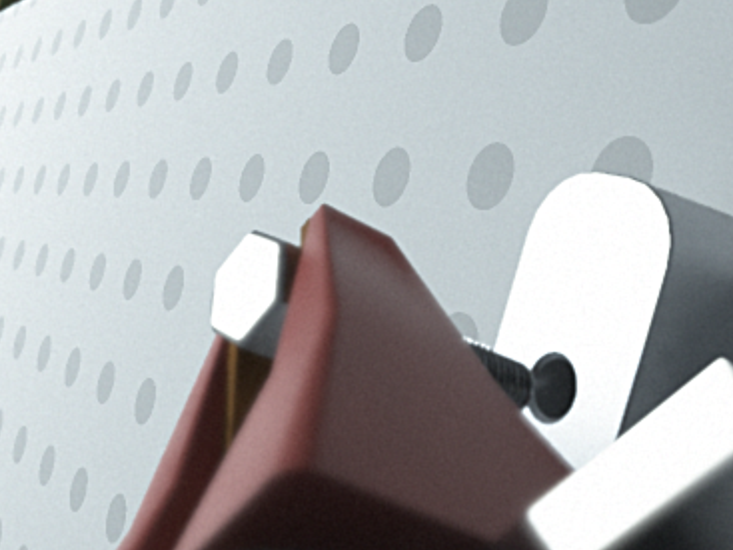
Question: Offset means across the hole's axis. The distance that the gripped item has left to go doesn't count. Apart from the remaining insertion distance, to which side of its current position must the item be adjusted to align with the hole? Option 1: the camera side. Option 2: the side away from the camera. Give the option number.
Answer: 2

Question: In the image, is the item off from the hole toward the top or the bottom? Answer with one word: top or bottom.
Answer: bottom

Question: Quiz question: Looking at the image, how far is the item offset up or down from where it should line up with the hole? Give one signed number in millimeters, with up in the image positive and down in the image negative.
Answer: -1.4 mm

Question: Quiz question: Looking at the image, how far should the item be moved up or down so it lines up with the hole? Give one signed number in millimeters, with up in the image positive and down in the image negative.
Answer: +1.4 mm

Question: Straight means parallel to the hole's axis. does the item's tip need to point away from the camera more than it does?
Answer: no

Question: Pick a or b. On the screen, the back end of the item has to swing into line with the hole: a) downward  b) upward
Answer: a

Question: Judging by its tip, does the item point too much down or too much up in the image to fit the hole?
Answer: down

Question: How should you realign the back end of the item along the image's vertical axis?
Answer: Tilt it down
